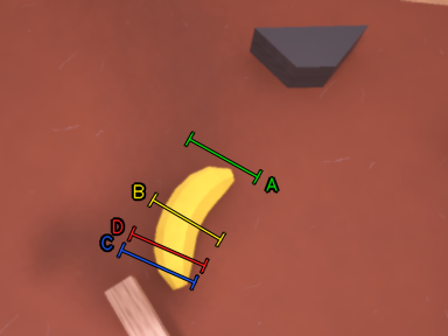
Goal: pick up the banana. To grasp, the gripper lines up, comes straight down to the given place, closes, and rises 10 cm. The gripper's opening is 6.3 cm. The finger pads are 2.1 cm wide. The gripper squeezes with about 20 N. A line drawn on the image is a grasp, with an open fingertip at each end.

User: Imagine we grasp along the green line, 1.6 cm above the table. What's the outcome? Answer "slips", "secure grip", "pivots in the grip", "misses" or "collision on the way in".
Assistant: slips
